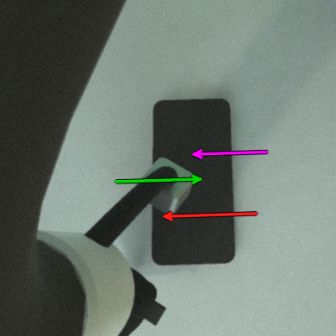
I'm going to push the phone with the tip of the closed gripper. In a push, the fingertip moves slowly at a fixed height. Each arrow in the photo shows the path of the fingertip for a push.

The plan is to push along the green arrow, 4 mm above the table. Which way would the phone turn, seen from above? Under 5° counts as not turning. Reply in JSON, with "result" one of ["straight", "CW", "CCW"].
{"result": "straight"}
